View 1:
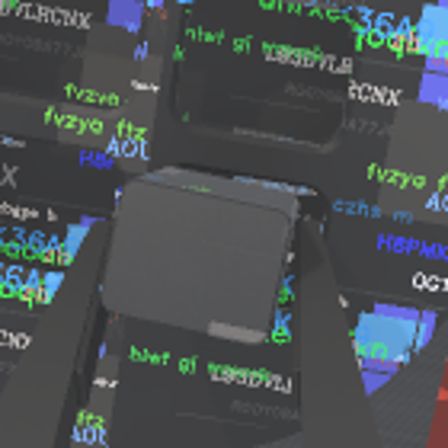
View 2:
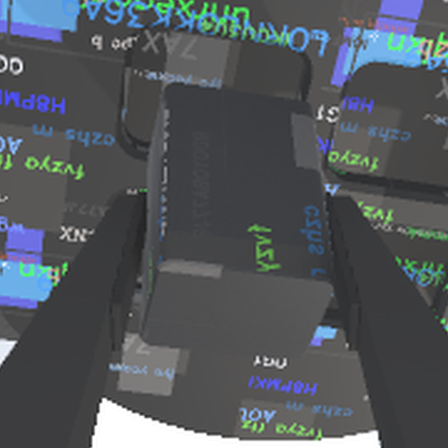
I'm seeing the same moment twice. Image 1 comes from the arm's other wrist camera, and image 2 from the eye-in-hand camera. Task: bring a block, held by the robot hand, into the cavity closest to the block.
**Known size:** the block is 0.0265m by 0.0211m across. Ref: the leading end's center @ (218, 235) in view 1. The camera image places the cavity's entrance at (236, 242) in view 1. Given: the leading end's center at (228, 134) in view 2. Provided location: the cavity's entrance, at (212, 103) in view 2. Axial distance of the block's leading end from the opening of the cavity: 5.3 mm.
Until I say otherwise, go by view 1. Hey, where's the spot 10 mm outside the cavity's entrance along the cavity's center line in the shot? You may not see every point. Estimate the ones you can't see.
(233, 262)
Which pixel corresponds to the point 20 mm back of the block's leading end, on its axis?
(208, 247)
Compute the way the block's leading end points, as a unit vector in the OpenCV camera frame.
[0.03, -0.05, 1.00]
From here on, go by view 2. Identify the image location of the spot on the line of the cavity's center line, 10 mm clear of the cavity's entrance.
(212, 130)
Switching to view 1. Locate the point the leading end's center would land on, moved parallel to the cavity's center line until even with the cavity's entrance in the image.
(220, 225)
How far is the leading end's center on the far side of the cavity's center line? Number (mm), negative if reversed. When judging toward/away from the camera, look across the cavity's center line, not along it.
-2.8
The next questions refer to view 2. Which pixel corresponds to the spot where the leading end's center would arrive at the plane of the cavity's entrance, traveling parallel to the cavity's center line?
(228, 120)
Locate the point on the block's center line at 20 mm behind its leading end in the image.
(231, 217)
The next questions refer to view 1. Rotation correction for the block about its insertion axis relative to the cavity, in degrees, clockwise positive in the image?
-2
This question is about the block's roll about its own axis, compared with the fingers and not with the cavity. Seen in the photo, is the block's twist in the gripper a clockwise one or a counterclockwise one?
It's a clockwise twist.
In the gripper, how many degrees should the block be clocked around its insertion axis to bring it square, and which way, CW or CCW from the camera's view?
12° CCW
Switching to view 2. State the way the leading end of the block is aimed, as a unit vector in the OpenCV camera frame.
[-0.02, -0.73, 0.69]
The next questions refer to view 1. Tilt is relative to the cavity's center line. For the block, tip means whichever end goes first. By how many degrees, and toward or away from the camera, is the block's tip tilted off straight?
14 degrees, away from the camera.
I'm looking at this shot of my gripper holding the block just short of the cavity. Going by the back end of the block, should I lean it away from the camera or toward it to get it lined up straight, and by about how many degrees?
Away from the camera, 14°
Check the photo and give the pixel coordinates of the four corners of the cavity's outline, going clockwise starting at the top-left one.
(165, 166), (329, 193), (305, 317), (146, 290)
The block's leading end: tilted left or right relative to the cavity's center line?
right
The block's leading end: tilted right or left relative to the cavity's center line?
right
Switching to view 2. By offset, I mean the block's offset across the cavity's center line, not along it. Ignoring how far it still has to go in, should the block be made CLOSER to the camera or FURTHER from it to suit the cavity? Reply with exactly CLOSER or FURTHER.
CLOSER
